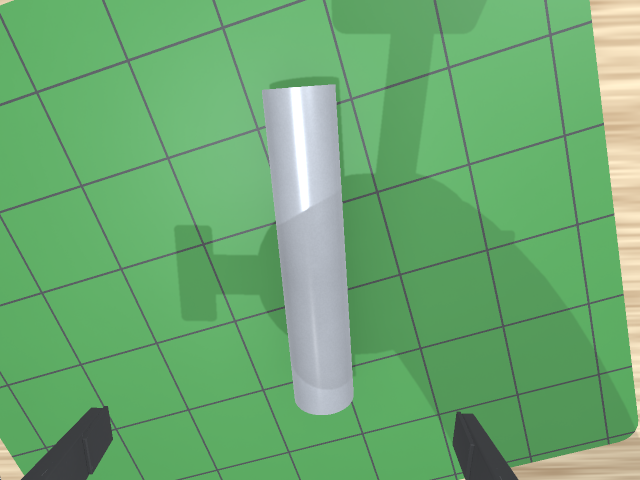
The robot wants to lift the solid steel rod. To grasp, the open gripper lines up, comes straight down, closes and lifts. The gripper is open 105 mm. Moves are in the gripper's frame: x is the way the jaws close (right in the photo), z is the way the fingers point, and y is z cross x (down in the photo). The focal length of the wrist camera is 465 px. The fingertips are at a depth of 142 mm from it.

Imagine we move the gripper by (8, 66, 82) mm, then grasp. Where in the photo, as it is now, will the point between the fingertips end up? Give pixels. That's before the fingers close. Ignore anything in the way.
(312, 420)

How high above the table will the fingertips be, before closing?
14 mm

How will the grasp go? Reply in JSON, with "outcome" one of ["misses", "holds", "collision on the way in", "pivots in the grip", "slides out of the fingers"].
{"outcome": "misses"}

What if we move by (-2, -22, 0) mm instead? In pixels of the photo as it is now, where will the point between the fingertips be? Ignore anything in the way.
(274, 361)

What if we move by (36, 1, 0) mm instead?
(400, 430)

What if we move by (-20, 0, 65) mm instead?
(249, 321)
